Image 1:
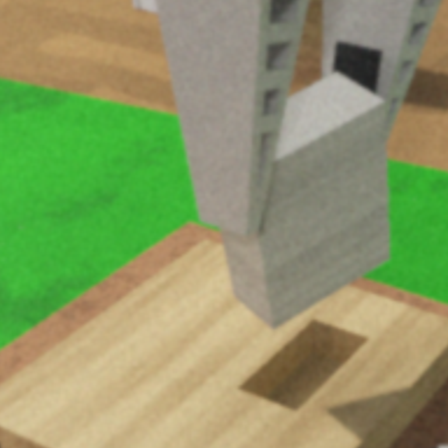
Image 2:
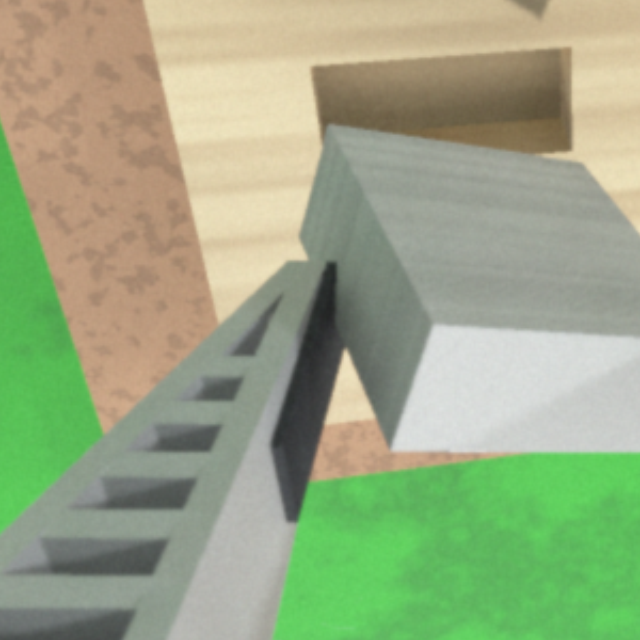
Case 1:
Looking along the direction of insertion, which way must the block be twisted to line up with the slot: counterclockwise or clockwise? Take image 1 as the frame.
counterclockwise
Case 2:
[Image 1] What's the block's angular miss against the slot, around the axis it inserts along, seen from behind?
21 degrees clockwise
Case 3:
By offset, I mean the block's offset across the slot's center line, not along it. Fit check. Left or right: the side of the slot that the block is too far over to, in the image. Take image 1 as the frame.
Right
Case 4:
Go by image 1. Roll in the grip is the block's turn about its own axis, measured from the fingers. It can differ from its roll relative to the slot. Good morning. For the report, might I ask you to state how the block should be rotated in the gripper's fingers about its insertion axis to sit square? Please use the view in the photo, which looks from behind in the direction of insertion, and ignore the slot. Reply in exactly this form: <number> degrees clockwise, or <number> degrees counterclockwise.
21 degrees counterclockwise
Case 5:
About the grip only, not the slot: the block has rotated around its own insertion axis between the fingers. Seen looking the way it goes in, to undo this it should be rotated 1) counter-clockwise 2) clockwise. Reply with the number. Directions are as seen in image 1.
1
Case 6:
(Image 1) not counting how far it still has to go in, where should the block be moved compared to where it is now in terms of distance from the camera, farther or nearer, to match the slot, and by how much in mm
nearer, 2 mm
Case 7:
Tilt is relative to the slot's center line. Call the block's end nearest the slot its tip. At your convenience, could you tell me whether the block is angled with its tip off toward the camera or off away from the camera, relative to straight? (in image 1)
Away
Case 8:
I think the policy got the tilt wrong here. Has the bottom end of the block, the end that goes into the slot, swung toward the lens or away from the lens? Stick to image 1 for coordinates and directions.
away
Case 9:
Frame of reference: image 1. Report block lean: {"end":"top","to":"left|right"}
{"end":"top","to":"left"}
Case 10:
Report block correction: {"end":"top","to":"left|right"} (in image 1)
{"end":"top","to":"right"}
